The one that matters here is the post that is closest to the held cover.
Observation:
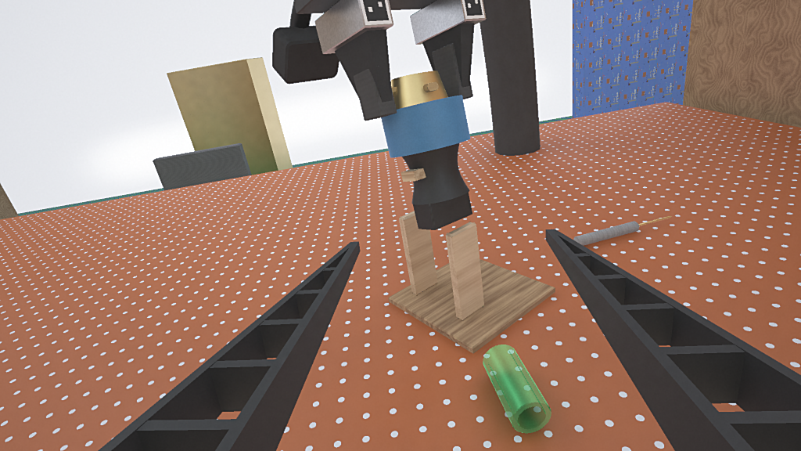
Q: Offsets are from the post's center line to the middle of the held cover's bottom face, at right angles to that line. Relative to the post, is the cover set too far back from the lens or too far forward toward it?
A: Too far forward toward the lens, 6 mm.

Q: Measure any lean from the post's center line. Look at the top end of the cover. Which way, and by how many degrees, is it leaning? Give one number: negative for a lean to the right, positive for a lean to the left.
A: +5°

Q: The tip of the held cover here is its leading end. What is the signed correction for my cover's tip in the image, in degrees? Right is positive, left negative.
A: -5°

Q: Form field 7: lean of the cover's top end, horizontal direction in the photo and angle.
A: Left, 5°

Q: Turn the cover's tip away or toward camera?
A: away

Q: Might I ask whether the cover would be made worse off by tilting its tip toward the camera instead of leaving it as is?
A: Yes

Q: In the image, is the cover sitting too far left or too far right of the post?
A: Left
